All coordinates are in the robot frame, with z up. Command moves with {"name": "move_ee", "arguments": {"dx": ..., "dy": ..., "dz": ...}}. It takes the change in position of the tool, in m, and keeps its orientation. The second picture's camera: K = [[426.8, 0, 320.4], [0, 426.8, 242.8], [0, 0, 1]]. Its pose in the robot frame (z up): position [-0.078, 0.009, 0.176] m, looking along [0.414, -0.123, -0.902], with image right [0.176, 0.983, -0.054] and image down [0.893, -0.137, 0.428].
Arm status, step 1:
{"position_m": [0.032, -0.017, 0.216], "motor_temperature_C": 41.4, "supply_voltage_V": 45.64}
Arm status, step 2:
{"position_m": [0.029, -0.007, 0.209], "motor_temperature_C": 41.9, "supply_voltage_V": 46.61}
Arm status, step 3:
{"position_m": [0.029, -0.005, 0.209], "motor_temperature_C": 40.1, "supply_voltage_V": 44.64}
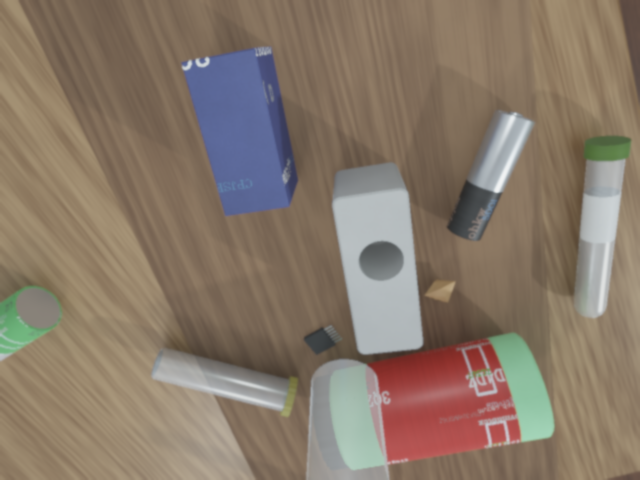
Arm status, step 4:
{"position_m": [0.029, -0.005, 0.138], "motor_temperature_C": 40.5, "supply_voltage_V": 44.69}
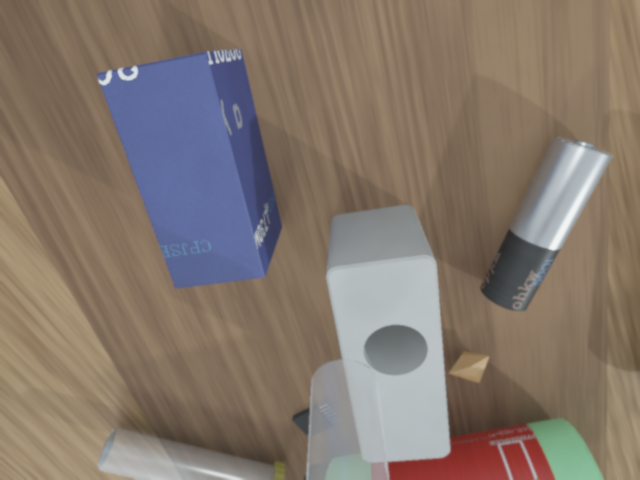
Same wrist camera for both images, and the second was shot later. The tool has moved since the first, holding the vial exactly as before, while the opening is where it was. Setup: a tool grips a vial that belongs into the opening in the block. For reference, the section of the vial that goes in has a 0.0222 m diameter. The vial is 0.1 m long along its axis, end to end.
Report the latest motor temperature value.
40.5 C
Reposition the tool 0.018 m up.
{"name": "move_ee", "arguments": {"dx": 0.000, "dy": 0.000, "dz": 0.018}}
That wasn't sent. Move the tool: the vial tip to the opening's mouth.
{"name": "move_ee", "arguments": {"dx": 0.003, "dy": 0.019, "dz": -0.016}}
